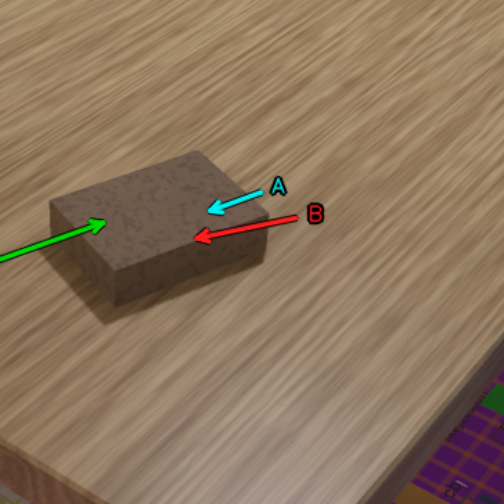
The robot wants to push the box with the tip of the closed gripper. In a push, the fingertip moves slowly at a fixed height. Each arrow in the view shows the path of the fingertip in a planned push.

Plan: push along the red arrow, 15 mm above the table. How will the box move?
It slides, and turns clockwise by about 20° (seen from above).
